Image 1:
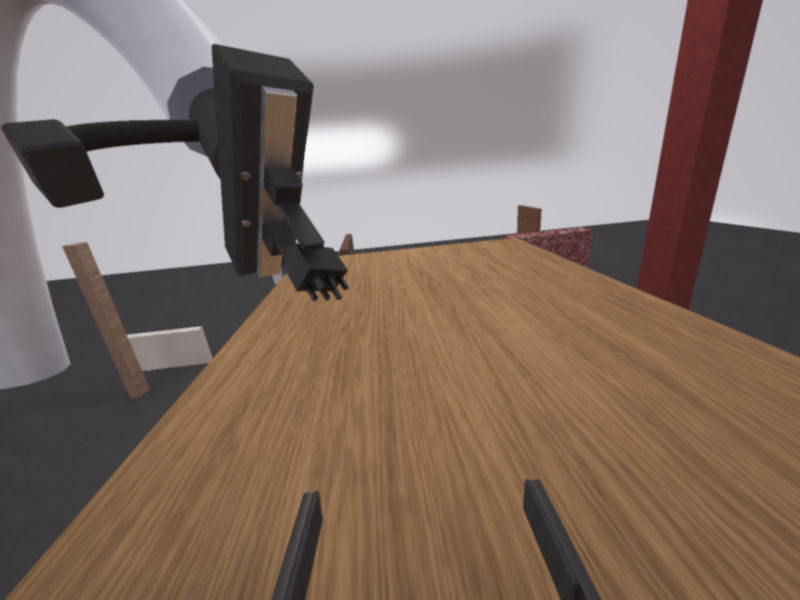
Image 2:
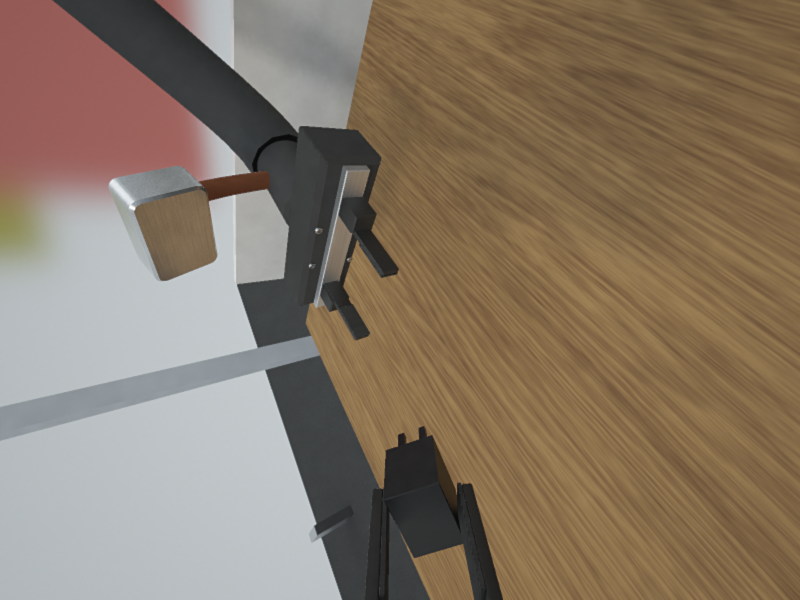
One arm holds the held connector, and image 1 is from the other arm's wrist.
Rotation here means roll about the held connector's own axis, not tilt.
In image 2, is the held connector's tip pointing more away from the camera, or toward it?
away
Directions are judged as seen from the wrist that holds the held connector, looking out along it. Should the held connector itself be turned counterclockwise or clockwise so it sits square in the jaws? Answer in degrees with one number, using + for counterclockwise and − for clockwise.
-18.5
